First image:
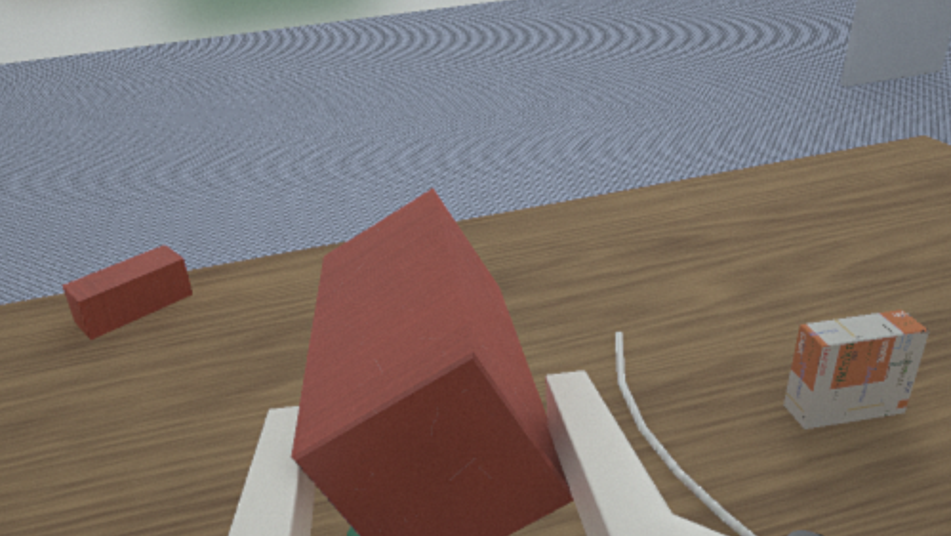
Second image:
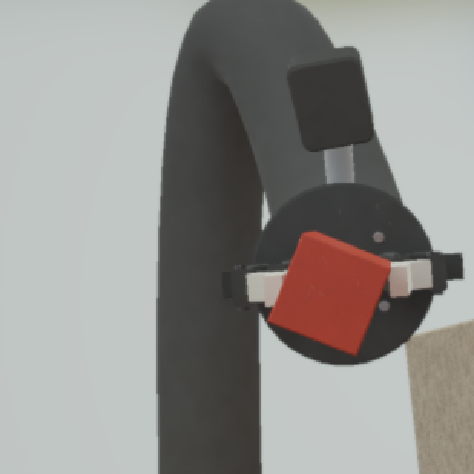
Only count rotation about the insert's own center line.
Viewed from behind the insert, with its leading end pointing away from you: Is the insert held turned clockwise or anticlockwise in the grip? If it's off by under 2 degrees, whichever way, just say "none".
anticlockwise
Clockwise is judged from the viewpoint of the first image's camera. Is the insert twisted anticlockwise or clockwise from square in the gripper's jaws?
anticlockwise
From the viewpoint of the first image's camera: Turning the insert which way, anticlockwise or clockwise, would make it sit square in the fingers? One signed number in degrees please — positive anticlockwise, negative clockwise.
-26
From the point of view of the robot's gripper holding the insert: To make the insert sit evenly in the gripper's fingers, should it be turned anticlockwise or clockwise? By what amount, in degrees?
clockwise, 26 degrees
